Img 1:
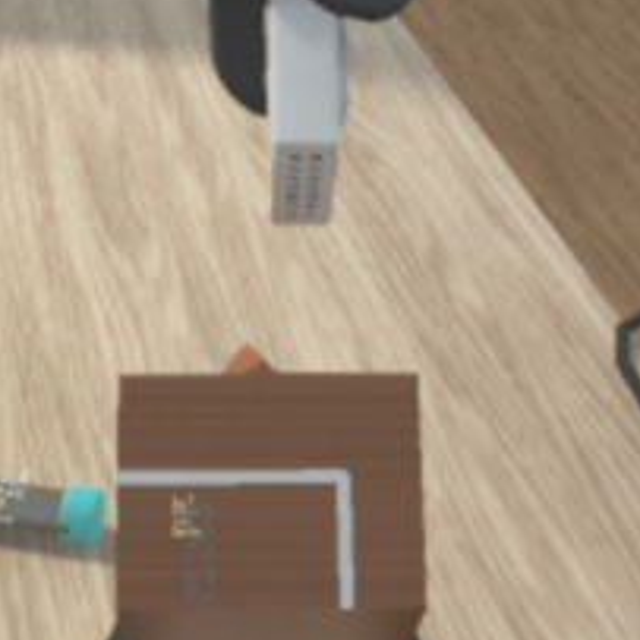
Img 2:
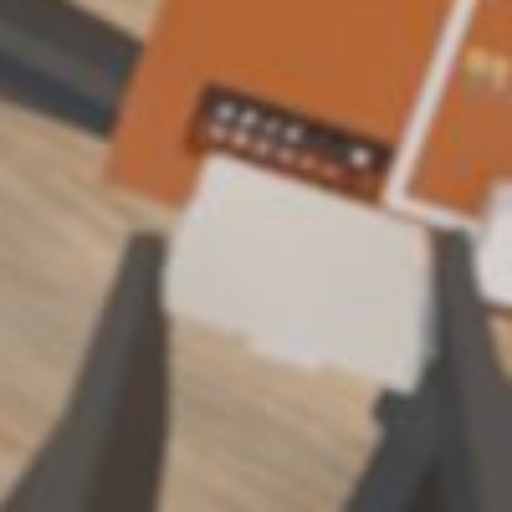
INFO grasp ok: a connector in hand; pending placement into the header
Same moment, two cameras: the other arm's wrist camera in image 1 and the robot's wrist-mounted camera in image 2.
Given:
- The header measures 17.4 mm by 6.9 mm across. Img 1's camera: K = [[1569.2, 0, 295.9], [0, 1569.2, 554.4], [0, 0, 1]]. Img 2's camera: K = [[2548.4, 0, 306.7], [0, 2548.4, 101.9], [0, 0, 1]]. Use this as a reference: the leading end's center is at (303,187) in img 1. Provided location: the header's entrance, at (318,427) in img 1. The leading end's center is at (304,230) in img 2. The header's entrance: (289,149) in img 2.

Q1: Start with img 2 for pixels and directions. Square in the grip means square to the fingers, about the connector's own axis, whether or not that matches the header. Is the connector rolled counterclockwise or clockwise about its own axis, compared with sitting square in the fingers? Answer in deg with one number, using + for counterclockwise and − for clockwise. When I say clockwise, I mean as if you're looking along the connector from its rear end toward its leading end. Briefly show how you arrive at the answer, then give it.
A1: Across its leading end, its midline runs from (196,193) to (412,267)
Square in the fingers, that would run from (190,232) to (419,228)
So it's rolled about 21° clockwise
Final answer: -21
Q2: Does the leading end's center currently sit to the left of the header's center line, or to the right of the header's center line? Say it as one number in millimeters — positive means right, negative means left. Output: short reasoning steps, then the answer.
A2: Leading end at (304,230), header at (289,149)
Gap along the axis ≈ 26.1 mm
Pushed straight in, it lands at (308,145)
Its miss has a component of 18.9 px right
Scale that way ≈ 11.89 px/mm
Offset = 18.9 / 11.89 = 1.6 mm
Final answer: 1.6
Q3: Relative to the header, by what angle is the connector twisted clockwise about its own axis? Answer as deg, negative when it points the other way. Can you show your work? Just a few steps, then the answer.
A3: Across its leading end, its midline runs from (196,193) to (412,267)
Matched to the header, that would run from (196,193) to (412,267)
So it's rolled about 0°
Final answer: 0
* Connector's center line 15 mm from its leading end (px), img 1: (300,55)
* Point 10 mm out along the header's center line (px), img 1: (316,330)
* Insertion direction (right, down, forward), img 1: [0.02, 0.97, -0.26]
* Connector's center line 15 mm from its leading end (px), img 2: (301,290)
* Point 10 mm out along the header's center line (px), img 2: (287,180)
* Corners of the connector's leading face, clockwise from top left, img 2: (210,153), (427,228), (397,307), (181,233)
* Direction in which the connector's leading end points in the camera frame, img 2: [0.01, -0.22, 0.97]
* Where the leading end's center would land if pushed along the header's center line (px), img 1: (308,432)
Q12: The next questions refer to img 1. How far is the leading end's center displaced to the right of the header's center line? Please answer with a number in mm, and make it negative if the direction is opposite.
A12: -1.0
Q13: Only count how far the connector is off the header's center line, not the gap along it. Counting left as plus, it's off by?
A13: 1.0 mm
